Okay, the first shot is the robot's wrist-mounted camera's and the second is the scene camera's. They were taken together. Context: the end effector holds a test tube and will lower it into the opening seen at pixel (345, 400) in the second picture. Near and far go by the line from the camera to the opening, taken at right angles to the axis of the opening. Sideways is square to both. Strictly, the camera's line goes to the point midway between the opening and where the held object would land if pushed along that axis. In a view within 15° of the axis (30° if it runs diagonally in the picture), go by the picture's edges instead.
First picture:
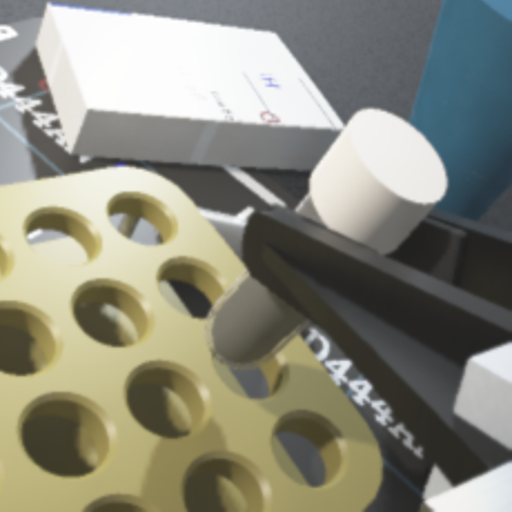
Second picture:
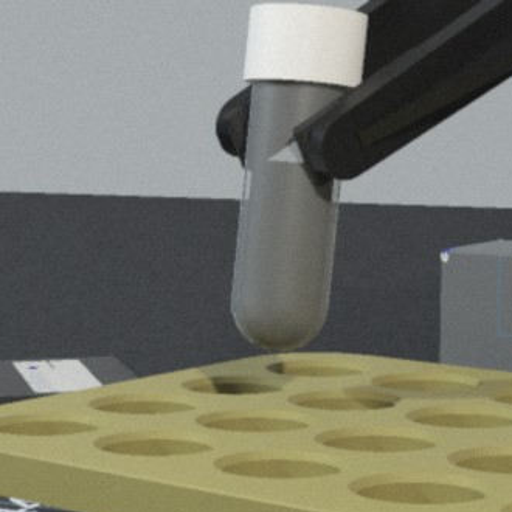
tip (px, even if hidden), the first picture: (225, 348)
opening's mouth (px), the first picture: (168, 398)
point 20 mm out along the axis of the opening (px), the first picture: (211, 341)
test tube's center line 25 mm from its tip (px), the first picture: (290, 282)
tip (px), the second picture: (275, 350)
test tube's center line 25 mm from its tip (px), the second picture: (289, 211)
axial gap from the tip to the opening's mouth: 0.79 cm
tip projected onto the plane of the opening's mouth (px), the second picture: (274, 393)
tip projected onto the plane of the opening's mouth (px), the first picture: (208, 370)

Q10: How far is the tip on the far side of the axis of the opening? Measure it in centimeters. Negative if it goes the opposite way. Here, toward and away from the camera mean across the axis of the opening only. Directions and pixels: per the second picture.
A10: 0.60

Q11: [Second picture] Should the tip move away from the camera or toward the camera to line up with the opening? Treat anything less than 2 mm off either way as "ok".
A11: toward

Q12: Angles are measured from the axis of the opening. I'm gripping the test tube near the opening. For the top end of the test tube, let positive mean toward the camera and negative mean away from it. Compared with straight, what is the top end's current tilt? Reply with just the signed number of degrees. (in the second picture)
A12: -6

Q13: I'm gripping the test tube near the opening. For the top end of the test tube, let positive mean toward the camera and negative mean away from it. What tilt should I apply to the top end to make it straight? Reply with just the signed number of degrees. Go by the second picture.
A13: 6

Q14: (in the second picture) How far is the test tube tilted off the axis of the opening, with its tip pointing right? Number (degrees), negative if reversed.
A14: -6

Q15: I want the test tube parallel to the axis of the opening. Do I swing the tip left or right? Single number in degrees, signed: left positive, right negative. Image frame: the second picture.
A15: -6

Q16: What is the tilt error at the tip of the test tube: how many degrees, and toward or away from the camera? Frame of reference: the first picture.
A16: 4° away from the camera

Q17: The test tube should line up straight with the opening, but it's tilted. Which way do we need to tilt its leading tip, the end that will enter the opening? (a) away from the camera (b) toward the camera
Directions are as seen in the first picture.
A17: b
